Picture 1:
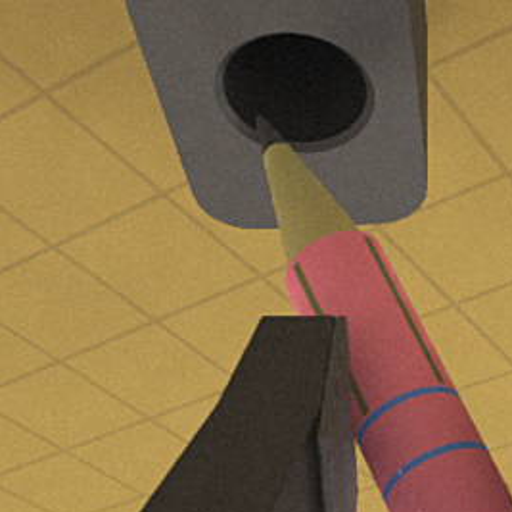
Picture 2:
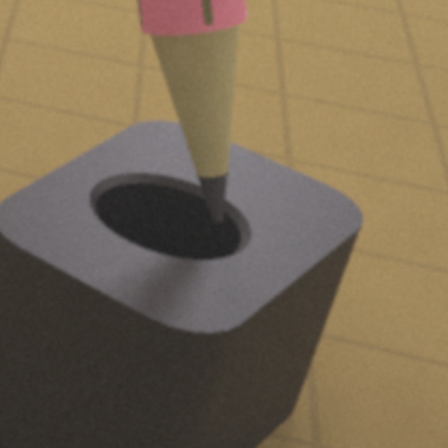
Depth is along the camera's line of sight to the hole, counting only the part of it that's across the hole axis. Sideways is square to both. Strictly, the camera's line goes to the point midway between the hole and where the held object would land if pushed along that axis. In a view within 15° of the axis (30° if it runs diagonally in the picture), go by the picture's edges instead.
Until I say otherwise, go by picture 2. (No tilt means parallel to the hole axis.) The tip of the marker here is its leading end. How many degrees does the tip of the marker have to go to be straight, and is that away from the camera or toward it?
10°, away from the camera

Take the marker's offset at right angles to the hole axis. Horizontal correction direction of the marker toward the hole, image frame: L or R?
L

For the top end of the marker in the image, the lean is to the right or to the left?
left

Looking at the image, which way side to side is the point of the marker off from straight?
Right
